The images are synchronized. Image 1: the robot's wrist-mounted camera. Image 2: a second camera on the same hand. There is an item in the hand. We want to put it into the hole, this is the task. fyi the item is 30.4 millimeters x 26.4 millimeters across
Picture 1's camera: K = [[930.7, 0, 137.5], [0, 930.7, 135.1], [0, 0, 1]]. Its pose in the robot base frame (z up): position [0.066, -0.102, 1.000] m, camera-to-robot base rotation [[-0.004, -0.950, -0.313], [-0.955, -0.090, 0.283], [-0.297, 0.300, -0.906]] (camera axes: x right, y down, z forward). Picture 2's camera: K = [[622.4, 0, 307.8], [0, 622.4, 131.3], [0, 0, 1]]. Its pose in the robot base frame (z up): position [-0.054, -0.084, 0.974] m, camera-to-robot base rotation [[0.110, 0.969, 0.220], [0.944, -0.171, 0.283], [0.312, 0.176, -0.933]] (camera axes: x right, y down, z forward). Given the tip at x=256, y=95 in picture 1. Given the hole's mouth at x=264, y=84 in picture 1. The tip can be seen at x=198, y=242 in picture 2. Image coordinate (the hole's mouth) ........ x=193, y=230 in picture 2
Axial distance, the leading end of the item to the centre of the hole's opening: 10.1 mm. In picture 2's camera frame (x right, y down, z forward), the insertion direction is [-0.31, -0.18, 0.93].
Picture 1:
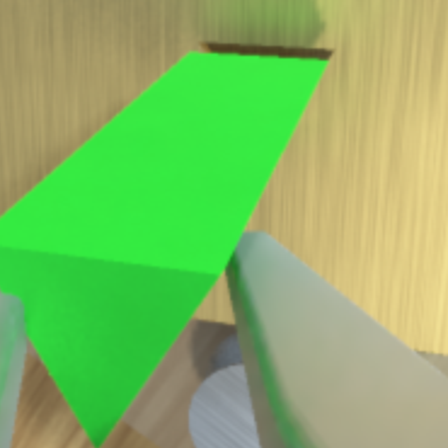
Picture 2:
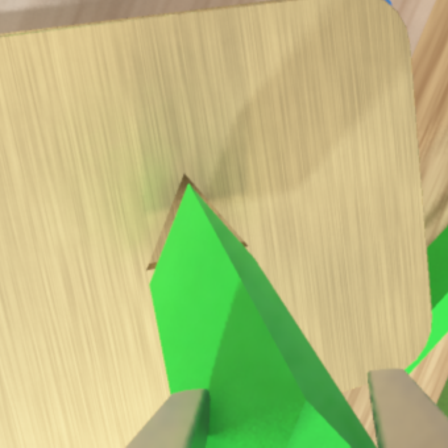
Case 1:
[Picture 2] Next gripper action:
It's lined up and straight, so push it straight in.

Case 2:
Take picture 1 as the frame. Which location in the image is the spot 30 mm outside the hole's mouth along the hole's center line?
x=237, y=121

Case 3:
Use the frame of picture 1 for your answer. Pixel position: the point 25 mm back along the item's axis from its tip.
x=232, y=129

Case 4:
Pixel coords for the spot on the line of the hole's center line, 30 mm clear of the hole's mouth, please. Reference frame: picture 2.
x=210, y=269

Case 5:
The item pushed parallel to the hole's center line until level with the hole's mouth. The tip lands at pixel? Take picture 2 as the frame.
x=193, y=230

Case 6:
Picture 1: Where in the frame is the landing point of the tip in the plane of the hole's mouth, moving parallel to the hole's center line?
x=264, y=83
